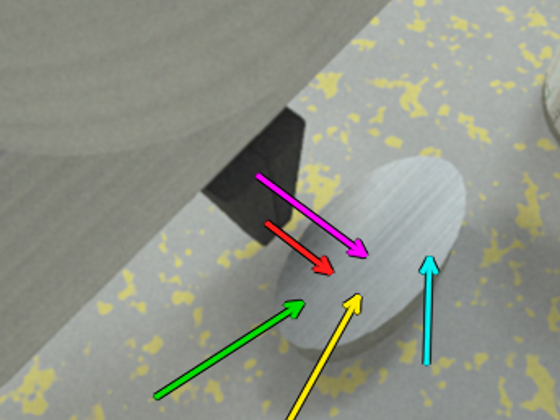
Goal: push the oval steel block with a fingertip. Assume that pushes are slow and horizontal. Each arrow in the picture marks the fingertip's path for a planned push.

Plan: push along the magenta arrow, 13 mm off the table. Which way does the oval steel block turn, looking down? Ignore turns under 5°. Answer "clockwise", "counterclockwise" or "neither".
neither
